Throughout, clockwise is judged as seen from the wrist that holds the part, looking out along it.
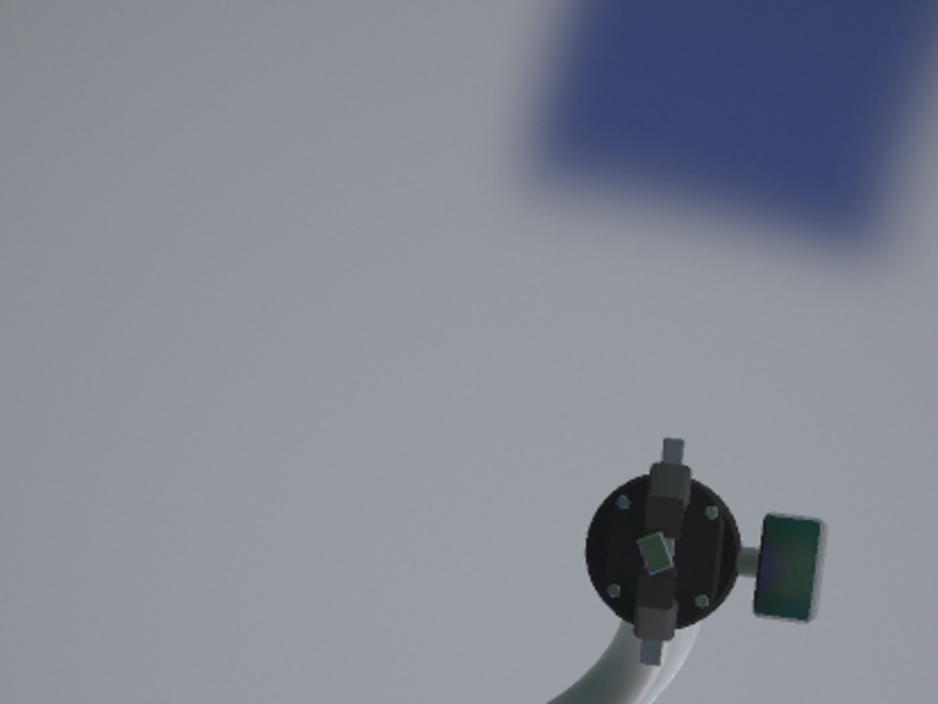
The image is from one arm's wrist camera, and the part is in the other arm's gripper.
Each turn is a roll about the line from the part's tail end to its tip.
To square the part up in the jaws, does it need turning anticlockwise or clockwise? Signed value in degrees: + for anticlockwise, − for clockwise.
27
